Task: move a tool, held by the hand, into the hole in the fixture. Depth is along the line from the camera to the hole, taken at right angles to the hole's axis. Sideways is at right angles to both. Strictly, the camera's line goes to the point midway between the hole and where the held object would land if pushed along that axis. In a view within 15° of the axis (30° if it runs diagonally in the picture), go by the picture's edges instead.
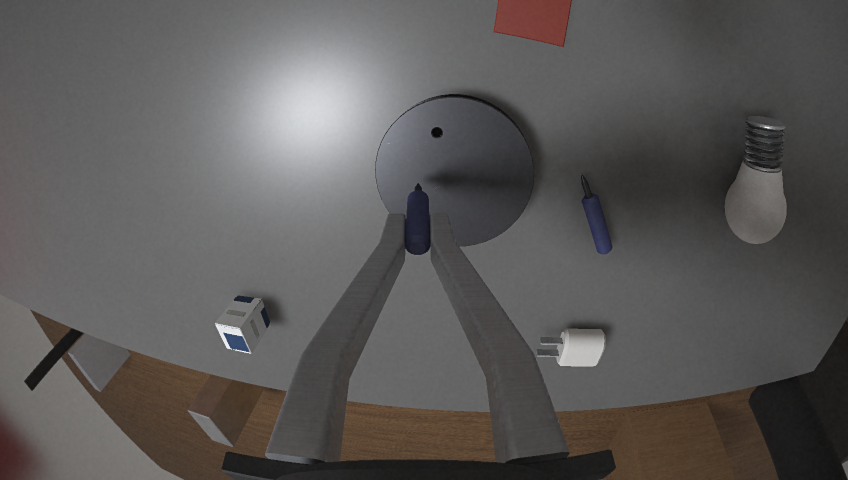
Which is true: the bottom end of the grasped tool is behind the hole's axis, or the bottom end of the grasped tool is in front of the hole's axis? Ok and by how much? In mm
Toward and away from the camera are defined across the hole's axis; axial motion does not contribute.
27.5 mm behind

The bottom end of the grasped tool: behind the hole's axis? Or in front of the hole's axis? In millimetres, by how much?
27.5 mm behind

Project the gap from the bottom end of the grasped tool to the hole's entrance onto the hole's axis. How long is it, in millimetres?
Can't tell exactly when looking along the axis: about 0 to 7 mm. A side view would settle it.

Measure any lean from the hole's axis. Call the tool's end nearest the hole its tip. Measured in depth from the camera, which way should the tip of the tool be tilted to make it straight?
Away from the camera

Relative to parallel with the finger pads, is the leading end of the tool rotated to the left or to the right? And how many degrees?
0.0 degrees
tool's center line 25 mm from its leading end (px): x=417, y=209
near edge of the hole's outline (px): x=439, y=128
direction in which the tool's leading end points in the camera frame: [-0.01, -0.61, 0.80]
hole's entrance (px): x=437, y=132
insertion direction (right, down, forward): [0.14, -0.50, 0.86]
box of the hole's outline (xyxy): [432, 127, 442, 137]
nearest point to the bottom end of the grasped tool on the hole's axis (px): x=436, y=134
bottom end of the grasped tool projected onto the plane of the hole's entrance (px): x=419, y=180

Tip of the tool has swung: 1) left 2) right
1

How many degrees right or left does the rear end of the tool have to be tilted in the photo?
10.6° left.
